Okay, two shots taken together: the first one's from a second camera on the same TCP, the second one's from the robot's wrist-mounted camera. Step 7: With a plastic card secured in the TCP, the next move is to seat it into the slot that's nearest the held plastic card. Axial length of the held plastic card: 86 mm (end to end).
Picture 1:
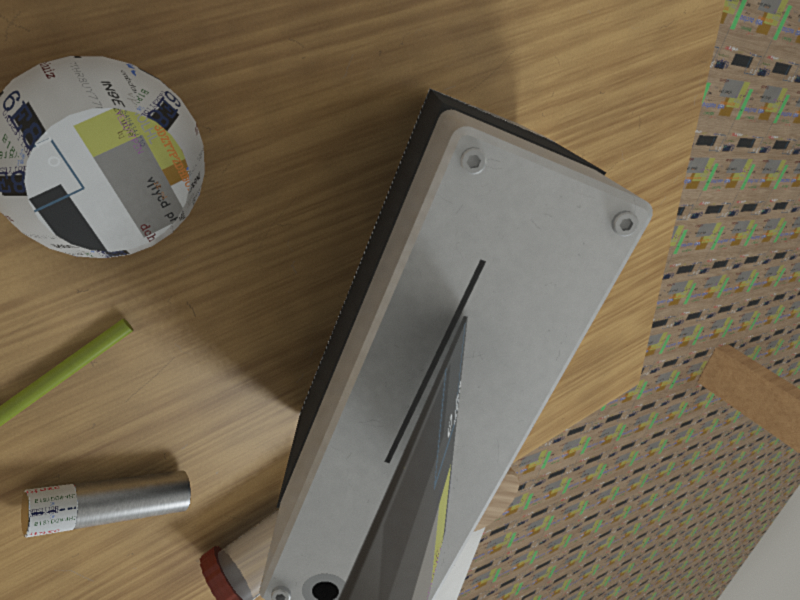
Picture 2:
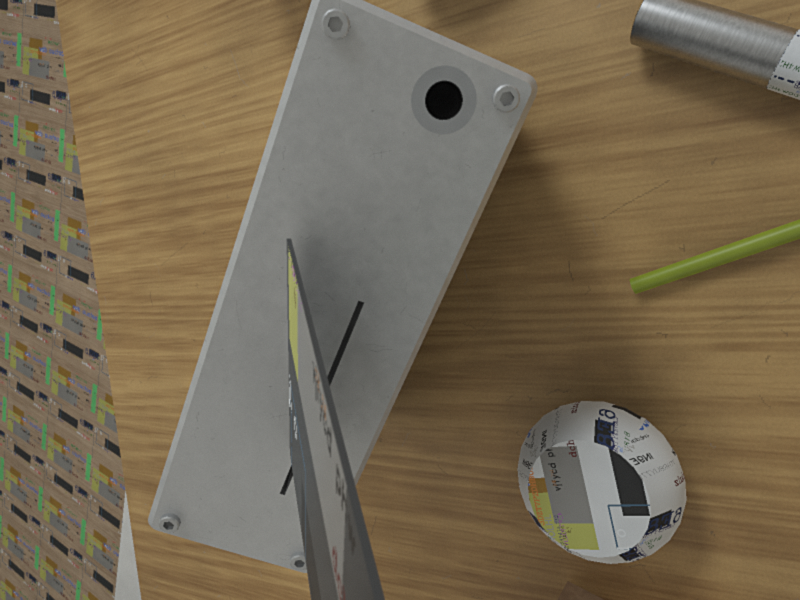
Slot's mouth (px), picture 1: [431, 368]
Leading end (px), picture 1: [454, 429]
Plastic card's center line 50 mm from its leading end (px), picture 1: [406, 581]
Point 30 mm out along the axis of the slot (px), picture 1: [441, 449]
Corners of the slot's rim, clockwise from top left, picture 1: [478, 263], [484, 265], [390, 460], [385, 458]
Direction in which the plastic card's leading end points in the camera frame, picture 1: [0.22, -0.26, 0.94]
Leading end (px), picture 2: [290, 355]
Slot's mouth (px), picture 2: [319, 404]
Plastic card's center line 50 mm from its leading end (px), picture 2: [324, 541]
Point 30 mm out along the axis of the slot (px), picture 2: [301, 492]
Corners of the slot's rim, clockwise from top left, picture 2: [356, 304], [362, 306], [286, 492], [280, 490]
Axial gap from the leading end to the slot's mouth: 3 mm
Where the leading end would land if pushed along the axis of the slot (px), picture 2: [292, 349]
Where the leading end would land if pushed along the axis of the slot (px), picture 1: [452, 422]

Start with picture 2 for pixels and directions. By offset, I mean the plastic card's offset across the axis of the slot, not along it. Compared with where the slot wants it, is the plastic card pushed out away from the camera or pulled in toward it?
Pulled in

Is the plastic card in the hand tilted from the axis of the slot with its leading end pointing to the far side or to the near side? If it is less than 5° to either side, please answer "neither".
neither

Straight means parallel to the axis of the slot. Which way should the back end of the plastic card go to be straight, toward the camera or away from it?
Toward the camera, by 3°.

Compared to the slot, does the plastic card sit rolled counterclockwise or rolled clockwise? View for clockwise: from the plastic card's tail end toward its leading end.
Counterclockwise

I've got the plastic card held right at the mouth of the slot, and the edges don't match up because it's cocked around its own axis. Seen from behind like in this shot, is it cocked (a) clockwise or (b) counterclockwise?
b

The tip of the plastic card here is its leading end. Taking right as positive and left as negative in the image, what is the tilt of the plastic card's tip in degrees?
-15°

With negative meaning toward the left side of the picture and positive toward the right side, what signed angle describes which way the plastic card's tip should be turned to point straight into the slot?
+15°

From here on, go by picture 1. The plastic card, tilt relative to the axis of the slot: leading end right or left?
Right

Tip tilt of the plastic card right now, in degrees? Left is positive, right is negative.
-13°

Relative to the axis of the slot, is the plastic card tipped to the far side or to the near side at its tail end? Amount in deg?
Near side, 9°

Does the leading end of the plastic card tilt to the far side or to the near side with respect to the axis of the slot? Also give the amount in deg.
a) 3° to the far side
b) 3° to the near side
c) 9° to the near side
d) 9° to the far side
d
